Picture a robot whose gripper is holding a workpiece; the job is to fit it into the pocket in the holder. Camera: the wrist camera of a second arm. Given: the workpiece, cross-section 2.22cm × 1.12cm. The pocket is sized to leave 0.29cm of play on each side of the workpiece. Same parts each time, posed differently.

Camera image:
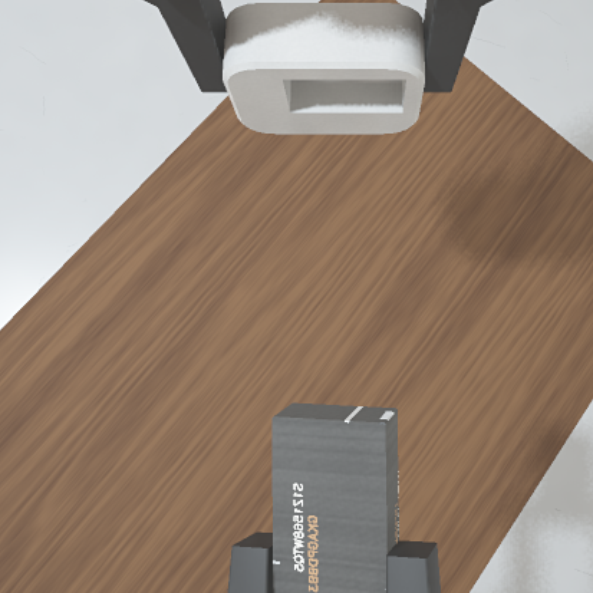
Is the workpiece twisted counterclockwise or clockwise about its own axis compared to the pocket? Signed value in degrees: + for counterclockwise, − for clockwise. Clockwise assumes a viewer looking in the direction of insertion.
14.2

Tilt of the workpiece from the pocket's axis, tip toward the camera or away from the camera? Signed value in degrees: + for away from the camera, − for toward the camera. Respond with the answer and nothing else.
-15.9

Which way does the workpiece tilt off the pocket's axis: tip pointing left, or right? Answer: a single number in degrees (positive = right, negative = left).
-1.2

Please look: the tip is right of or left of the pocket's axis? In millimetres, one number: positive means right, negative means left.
-1.4

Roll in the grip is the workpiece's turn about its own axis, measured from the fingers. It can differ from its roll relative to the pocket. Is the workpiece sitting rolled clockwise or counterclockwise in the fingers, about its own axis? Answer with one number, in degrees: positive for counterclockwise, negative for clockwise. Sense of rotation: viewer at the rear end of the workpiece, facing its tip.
0.2

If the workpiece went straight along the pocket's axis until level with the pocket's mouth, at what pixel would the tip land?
(339, 81)

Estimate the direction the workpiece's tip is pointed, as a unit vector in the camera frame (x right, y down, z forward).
[-0.01, -1.00, 0.04]

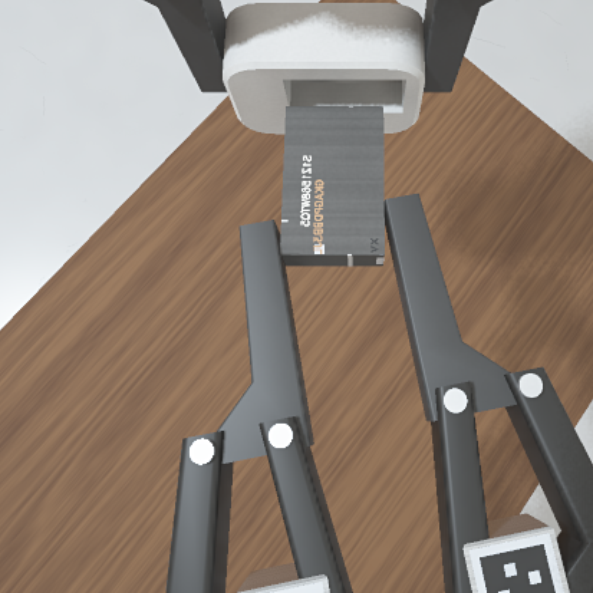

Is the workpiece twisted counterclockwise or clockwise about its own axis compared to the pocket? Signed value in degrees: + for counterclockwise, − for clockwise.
0.0

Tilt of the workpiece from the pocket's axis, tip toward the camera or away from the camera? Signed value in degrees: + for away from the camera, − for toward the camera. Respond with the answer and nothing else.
-0.2

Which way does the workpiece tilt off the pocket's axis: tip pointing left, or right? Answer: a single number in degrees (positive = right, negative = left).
0.2

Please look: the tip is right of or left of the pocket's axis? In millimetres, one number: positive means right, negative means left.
-2.3

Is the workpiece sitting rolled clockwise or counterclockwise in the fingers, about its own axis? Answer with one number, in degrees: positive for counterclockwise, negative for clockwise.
-0.1

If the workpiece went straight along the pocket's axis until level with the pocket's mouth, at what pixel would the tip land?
(335, 96)

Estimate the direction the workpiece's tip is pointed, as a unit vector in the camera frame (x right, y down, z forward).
[0.00, -0.95, 0.31]

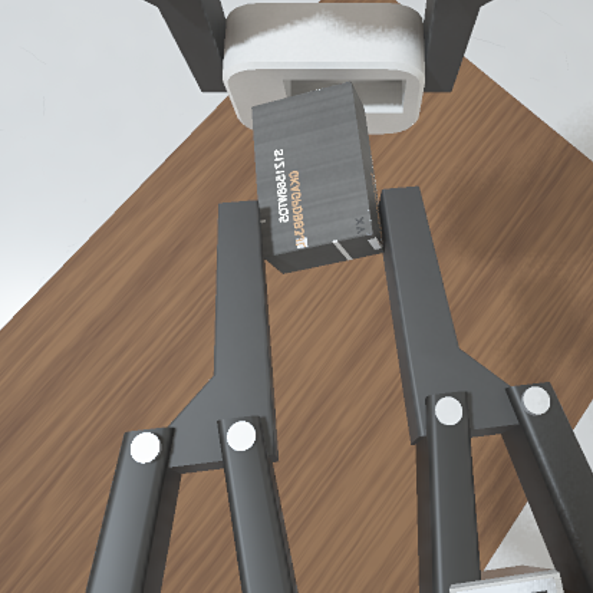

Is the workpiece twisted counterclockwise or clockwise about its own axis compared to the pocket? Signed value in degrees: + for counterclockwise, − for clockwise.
14.3

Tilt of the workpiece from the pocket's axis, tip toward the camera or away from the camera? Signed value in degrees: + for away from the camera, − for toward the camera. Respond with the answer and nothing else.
7.5

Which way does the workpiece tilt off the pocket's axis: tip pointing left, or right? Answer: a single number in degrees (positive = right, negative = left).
-6.7

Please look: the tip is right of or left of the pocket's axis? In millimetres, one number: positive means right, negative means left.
-8.2

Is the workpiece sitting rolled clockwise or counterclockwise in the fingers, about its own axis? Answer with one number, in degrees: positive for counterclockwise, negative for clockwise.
18.0

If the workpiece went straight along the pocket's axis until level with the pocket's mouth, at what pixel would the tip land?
(309, 73)

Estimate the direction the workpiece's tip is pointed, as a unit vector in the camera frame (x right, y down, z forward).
[-0.12, -0.90, 0.42]

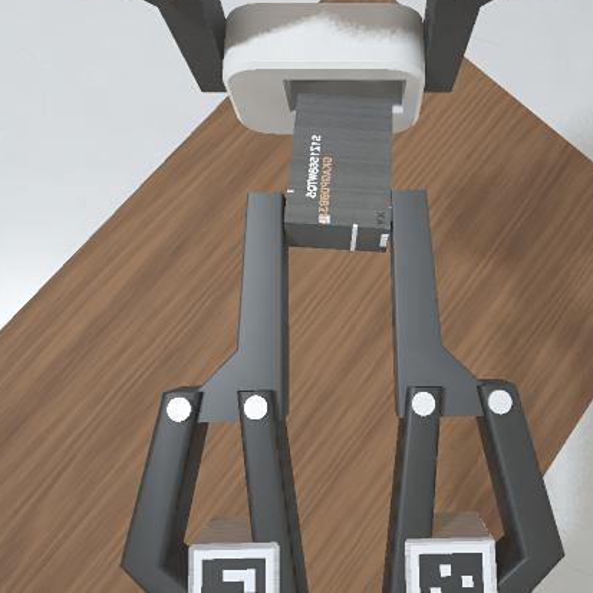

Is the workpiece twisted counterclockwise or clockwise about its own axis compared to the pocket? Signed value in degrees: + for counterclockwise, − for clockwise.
-3.4

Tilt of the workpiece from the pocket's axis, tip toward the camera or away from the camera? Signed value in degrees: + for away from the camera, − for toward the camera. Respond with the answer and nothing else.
13.4

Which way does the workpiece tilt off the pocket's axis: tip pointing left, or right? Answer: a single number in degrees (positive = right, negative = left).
2.4

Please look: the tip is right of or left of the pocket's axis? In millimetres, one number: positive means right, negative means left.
-0.2

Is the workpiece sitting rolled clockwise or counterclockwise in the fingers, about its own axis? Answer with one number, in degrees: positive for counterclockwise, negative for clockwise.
-4.1

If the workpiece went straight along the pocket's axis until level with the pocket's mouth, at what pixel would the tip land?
(344, 102)

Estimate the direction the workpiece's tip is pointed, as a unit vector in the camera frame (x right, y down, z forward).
[0.04, -0.85, 0.52]

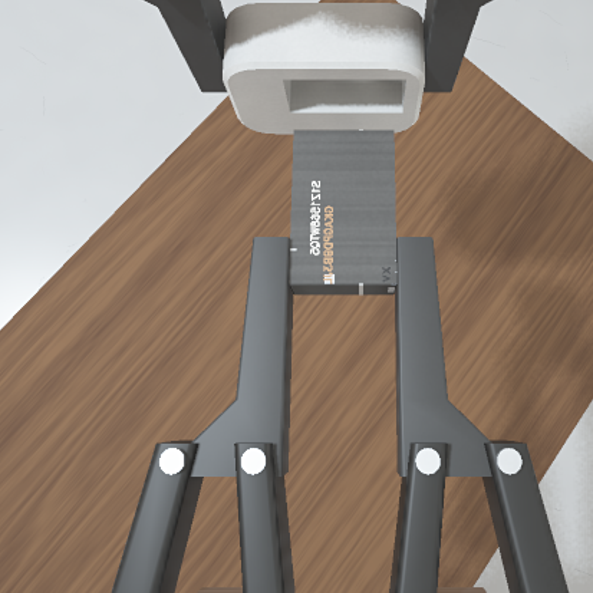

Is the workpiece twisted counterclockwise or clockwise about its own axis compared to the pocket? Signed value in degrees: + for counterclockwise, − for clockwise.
0.0

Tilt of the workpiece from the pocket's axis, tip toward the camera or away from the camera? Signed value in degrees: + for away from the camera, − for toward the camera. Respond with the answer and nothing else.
0.0

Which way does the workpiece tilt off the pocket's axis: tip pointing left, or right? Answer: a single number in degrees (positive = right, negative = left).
-0.1

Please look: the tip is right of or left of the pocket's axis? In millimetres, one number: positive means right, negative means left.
-0.1

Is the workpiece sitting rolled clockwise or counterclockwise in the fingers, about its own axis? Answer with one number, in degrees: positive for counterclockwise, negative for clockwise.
0.0

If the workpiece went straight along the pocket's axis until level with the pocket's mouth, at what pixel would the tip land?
(344, 91)

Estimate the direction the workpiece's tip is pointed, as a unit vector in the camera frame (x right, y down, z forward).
[0.00, -0.95, 0.31]

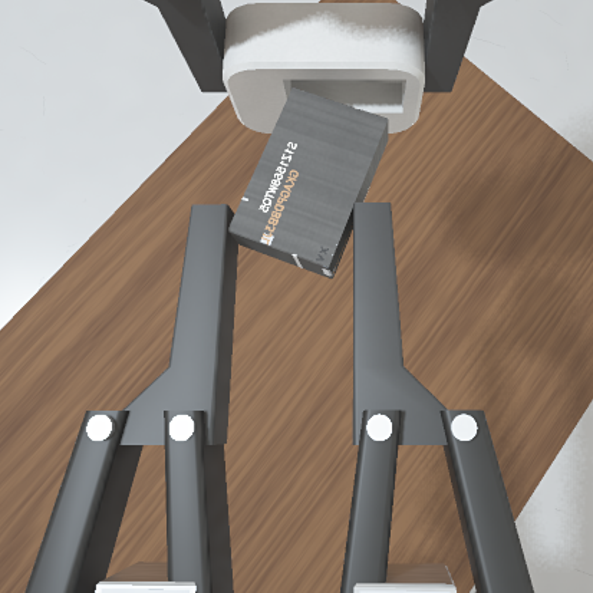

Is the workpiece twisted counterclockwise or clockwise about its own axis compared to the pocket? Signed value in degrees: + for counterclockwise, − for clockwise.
2.2

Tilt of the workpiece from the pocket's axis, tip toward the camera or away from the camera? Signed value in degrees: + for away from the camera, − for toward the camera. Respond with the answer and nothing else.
-1.4

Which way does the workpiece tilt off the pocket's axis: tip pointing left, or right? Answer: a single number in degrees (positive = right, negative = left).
20.8

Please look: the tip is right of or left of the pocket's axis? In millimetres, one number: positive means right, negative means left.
-0.8

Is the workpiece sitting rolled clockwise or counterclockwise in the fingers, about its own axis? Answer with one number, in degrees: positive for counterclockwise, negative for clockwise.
0.0

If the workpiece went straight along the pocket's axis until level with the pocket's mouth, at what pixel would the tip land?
(342, 81)

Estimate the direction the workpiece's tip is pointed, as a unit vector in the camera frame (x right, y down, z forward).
[0.36, -0.89, 0.28]

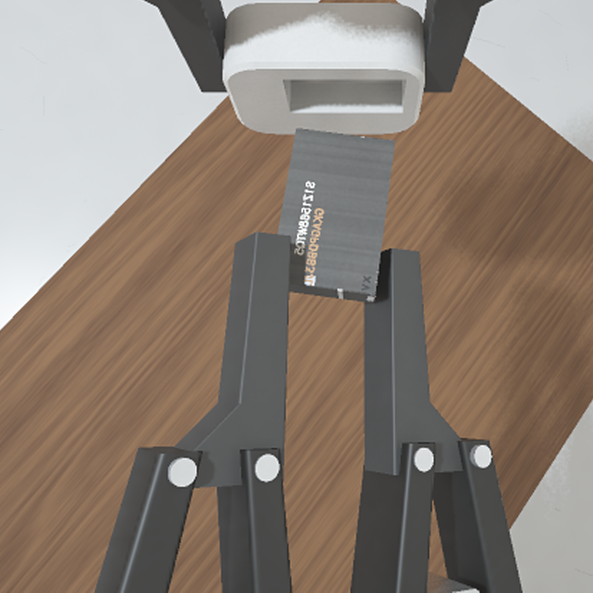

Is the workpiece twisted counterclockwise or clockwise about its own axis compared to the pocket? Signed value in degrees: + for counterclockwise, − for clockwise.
-0.2

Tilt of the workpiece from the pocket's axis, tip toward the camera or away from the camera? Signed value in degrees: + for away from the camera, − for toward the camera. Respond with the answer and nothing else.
-1.2

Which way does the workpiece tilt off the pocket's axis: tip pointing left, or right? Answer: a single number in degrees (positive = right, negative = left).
7.6

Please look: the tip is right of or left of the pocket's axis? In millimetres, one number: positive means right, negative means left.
0.2

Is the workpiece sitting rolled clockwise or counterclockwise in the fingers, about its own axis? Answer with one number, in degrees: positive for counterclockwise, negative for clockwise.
29.9

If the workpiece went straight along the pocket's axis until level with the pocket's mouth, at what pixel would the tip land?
(346, 93)

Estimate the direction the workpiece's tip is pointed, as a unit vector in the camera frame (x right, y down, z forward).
[0.13, -0.95, 0.29]

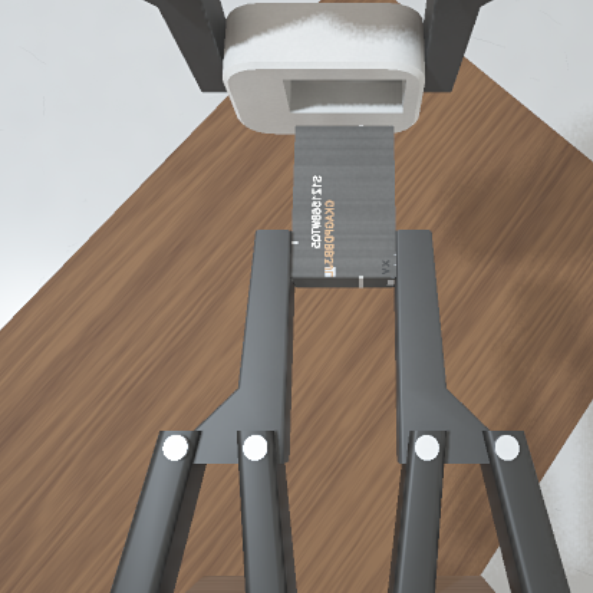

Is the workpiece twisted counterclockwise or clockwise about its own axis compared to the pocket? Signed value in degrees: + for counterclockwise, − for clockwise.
0.0

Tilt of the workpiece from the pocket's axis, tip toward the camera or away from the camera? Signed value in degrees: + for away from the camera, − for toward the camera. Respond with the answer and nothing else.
0.0

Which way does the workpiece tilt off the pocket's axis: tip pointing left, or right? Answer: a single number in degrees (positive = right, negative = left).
0.0

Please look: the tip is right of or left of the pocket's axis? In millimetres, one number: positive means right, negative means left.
0.0

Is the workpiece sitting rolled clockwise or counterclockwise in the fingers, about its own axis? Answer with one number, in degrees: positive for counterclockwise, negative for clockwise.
0.0

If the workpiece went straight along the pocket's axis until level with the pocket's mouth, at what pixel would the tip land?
(345, 96)

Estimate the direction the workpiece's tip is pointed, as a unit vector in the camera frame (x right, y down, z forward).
[0.00, -0.95, 0.31]
